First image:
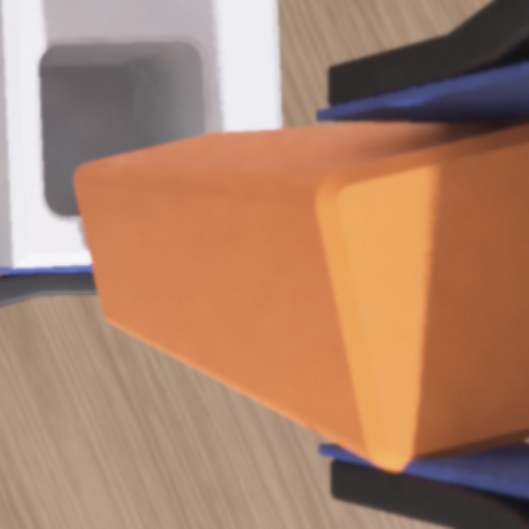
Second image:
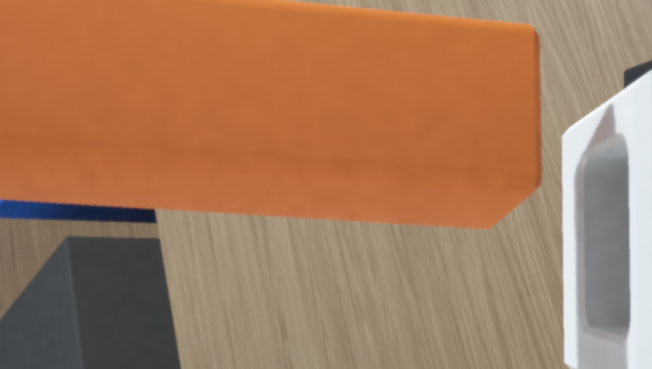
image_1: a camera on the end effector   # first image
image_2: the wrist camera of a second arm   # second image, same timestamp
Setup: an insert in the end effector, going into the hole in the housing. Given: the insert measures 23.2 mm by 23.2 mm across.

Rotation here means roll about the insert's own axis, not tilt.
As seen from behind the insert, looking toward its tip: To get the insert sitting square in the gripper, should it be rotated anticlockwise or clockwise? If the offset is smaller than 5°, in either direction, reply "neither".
Clockwise
